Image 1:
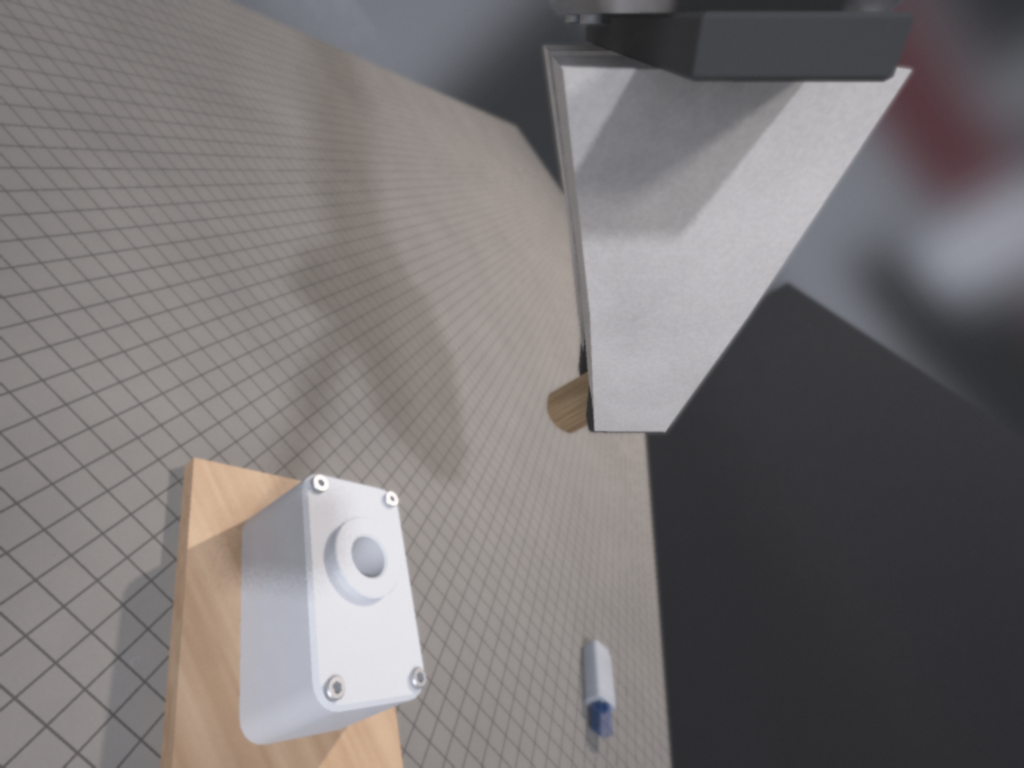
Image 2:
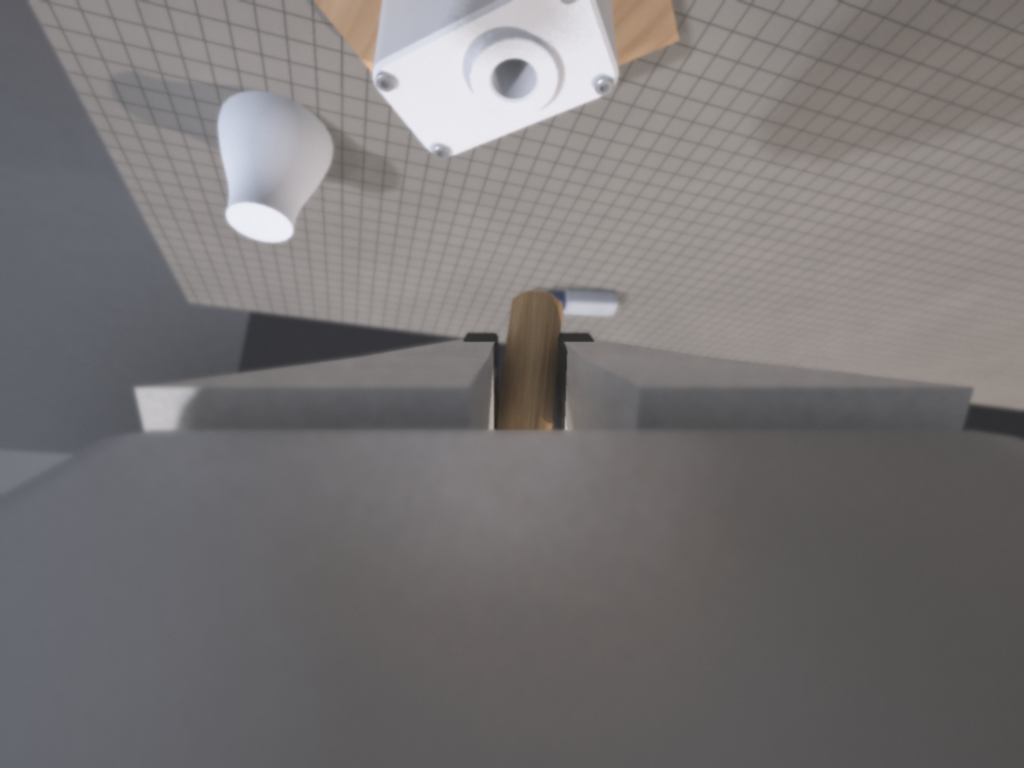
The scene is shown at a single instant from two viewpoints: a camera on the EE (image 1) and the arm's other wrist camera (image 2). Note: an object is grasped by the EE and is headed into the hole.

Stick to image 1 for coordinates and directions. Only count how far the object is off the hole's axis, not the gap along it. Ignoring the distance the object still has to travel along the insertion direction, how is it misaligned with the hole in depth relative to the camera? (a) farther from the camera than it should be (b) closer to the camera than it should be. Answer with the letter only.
a

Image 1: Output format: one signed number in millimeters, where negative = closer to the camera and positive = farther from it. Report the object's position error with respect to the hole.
1.8

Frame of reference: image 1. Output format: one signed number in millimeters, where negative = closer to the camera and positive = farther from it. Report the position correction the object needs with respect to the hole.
-1.8

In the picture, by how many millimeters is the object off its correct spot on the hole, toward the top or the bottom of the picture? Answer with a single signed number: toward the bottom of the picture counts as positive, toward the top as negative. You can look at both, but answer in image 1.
-7.6 mm

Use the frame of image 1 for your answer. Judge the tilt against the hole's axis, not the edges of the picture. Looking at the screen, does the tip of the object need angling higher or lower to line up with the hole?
Lower

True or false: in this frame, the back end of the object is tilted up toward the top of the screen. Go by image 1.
False

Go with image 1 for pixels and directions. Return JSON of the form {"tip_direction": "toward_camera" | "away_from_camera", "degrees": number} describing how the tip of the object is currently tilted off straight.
{"tip_direction": "away_from_camera", "degrees": 6}
